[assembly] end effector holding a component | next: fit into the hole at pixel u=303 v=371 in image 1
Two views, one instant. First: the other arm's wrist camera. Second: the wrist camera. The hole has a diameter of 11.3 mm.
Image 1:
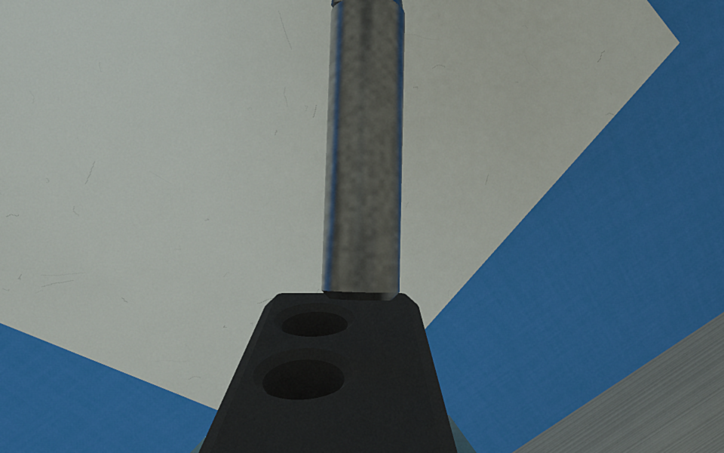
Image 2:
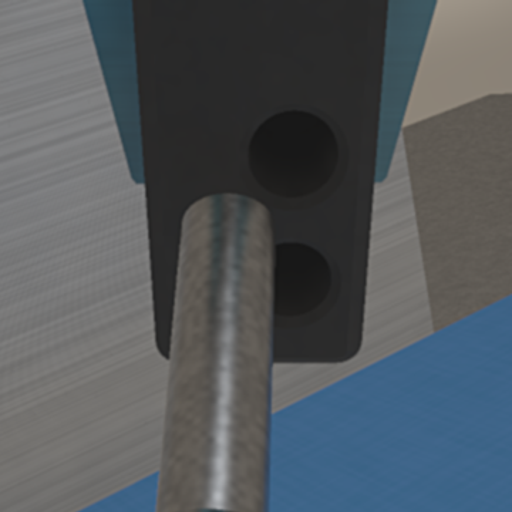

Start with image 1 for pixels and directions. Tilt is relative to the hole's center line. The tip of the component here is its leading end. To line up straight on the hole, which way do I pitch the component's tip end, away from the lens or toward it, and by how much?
Away from the lens, 20°

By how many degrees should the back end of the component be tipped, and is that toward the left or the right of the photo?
3°, toward the left.

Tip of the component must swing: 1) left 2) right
2

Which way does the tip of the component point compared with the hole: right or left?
Left

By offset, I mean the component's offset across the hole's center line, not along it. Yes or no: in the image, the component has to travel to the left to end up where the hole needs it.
Yes

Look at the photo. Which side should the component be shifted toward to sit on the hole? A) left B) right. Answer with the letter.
A

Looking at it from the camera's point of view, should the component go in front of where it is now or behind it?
front
